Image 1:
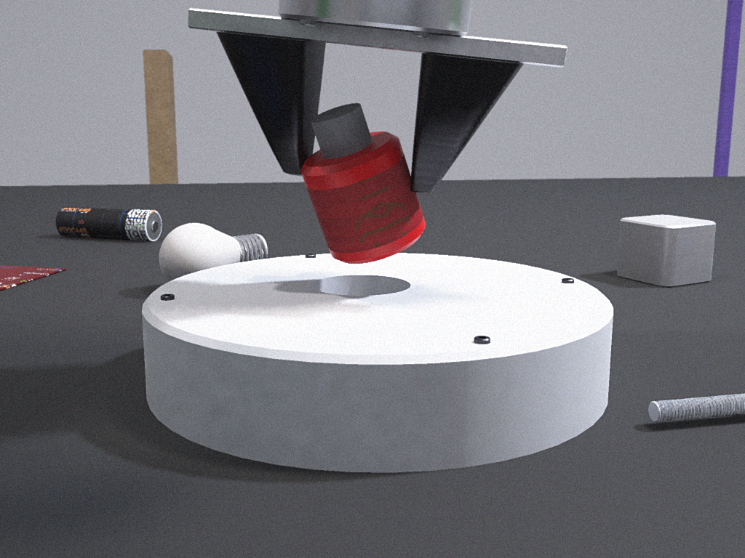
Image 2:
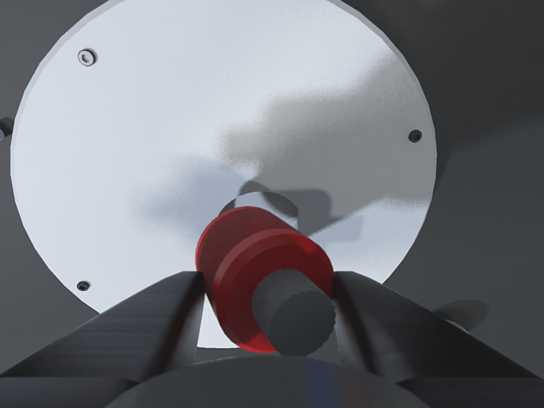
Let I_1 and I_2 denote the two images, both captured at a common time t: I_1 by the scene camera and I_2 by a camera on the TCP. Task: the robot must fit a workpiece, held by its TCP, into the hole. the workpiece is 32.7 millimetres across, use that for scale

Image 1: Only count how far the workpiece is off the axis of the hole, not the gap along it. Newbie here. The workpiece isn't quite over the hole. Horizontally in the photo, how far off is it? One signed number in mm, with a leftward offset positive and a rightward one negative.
-6.3 mm

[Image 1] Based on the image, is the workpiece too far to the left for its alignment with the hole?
No

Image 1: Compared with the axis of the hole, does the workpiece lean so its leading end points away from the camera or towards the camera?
Away

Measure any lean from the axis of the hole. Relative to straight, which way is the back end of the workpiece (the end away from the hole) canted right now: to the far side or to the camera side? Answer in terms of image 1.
Camera side

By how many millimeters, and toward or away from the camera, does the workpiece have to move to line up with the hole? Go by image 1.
3.7 mm away from the camera.

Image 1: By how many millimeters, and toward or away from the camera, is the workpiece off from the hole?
3.7 mm toward the camera.

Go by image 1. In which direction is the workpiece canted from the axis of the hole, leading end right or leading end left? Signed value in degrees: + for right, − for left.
18

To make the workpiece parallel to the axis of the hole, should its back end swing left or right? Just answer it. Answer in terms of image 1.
Right

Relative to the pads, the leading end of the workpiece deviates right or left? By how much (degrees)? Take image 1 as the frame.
Right, 21°
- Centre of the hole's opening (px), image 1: [360, 284]
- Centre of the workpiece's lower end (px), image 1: [379, 243]
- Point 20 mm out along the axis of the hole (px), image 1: [360, 225]
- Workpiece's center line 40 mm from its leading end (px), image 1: [341, 129]
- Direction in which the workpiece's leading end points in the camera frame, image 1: [0.30, 0.87, 0.38]
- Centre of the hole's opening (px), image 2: [259, 231]
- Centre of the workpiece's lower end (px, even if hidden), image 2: [242, 252]
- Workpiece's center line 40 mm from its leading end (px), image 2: [293, 312]
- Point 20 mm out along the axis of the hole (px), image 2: [265, 265]
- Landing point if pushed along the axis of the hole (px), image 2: [240, 227]
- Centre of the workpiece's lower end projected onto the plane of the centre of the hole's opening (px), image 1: [379, 286]

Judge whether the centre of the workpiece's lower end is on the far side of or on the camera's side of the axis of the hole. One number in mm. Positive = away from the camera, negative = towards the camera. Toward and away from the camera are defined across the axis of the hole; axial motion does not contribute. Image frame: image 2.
-2.7
